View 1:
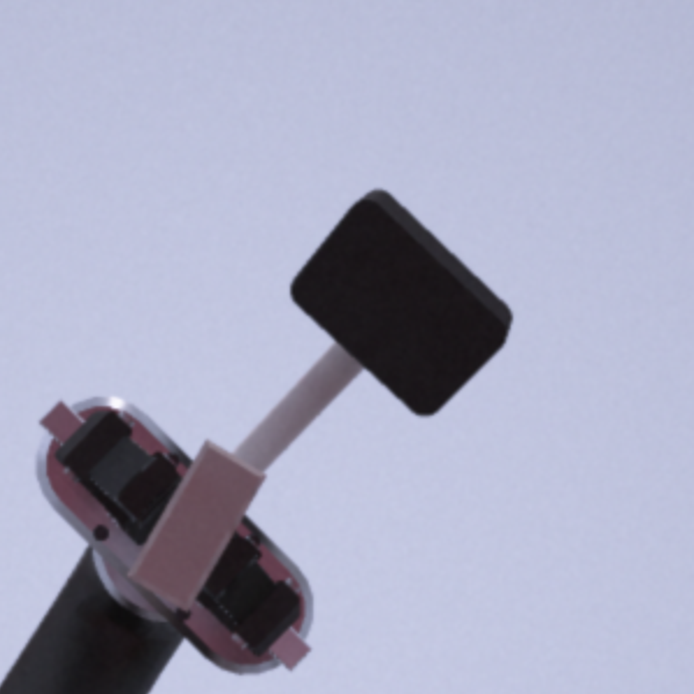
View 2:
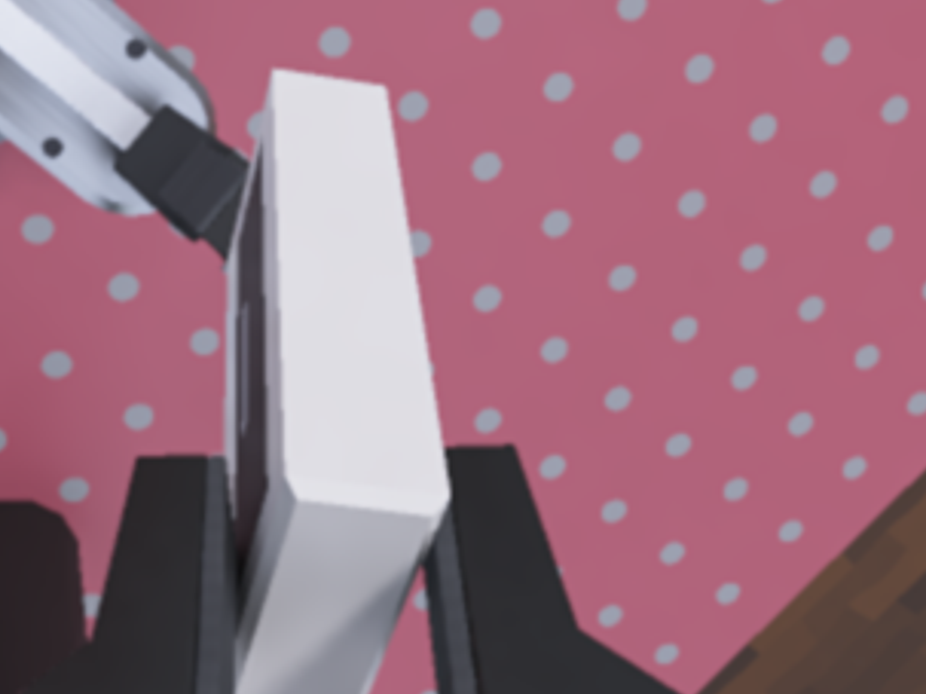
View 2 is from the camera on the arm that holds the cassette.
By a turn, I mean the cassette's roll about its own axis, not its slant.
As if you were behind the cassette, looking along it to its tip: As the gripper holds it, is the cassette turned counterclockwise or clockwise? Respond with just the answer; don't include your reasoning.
Clockwise

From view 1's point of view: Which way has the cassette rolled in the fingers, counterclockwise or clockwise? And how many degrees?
Counterclockwise, 14.2°
